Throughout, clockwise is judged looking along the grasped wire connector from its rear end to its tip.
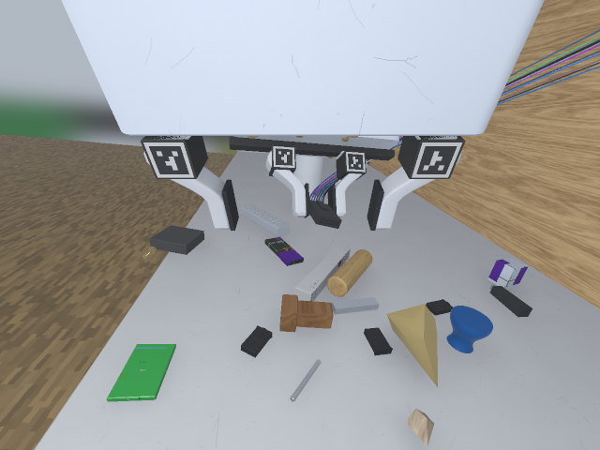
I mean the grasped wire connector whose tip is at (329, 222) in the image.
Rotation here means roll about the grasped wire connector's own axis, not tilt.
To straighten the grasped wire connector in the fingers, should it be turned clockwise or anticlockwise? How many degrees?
Clockwise, 12°

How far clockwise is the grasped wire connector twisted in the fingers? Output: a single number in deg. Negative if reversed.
-12
